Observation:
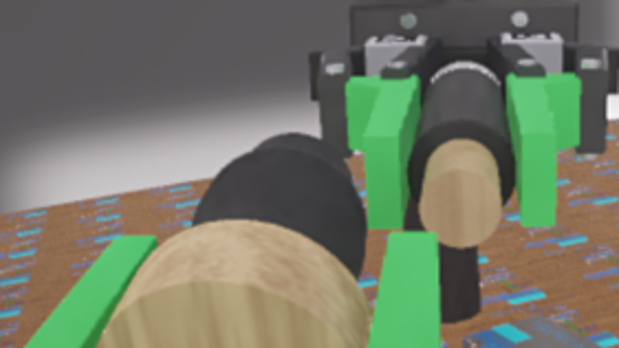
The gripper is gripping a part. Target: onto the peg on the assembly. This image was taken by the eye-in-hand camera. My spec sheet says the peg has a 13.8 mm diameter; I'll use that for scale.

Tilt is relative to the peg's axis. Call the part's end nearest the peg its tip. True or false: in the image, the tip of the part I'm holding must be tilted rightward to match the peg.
True
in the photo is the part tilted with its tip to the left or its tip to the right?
left
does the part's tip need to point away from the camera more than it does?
yes
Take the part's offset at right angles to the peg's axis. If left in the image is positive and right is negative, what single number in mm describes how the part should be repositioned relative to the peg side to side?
-27 mm
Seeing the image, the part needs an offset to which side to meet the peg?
The right
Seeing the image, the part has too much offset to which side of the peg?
The left
